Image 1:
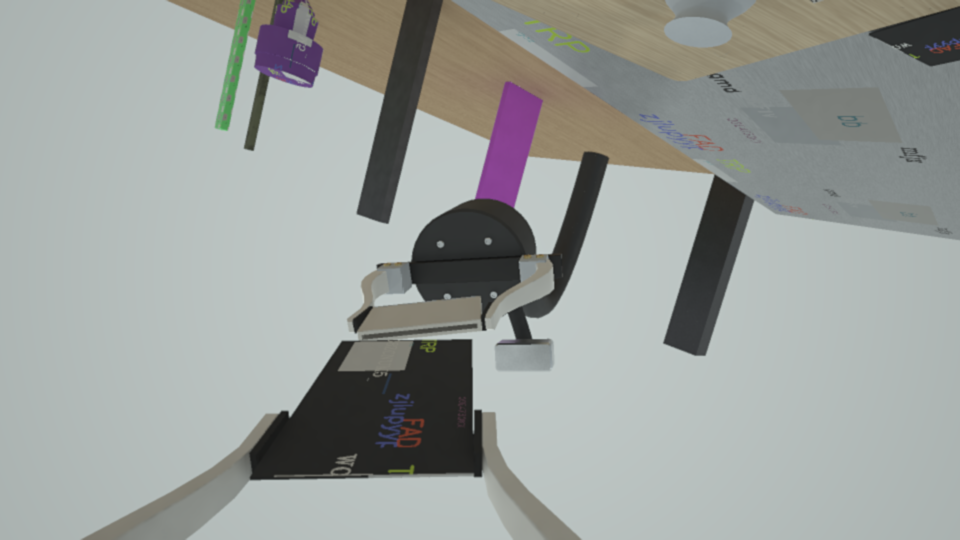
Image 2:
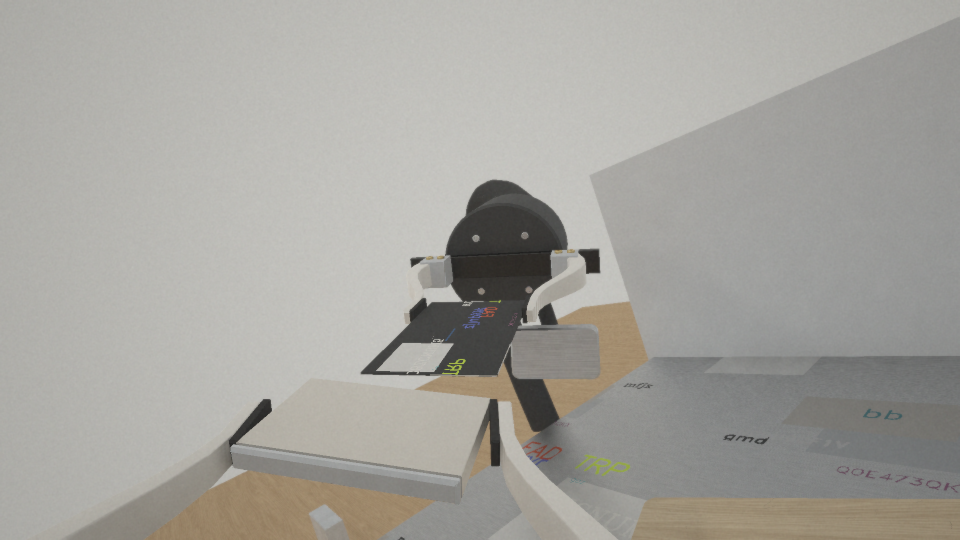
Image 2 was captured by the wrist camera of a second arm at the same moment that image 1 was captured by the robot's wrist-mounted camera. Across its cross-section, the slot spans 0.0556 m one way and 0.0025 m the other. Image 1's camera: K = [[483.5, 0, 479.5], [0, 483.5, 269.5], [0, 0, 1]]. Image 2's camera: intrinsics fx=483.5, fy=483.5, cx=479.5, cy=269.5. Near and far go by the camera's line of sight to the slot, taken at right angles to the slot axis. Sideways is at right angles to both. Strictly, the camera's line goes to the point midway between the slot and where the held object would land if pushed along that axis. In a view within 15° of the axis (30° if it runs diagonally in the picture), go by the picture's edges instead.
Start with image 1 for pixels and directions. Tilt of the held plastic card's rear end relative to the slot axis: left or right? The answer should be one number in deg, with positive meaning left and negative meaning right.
-0.7

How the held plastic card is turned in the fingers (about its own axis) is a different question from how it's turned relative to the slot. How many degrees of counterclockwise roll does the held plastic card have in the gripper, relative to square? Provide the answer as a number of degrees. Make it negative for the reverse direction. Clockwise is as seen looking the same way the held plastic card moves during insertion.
0.0

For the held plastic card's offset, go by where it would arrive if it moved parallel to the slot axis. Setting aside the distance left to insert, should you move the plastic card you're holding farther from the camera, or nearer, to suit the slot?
Farther

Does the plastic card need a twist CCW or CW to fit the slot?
It needs a 5.6° twist CCW.

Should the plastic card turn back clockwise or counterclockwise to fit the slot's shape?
counterclockwise

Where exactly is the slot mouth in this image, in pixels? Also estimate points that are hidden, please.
(419, 331)

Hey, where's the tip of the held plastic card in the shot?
(407, 340)

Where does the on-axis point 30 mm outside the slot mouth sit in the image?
(411, 358)

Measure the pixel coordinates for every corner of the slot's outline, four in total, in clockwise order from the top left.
(361, 335), (477, 323), (477, 328), (362, 339)

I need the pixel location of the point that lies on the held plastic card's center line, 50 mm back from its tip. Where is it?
(387, 401)

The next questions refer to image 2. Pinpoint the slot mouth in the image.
(397, 396)

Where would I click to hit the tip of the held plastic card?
(426, 374)

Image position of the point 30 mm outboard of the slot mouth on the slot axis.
(428, 355)

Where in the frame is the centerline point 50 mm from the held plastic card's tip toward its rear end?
(461, 326)

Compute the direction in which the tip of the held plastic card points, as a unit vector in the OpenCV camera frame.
[-0.23, 0.26, -0.94]

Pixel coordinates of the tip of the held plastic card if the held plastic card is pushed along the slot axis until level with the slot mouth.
(397, 416)

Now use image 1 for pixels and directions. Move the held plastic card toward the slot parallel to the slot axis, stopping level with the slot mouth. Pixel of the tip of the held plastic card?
(416, 317)

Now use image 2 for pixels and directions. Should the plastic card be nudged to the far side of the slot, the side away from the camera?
No

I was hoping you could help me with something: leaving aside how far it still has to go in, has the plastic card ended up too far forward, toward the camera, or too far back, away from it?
back
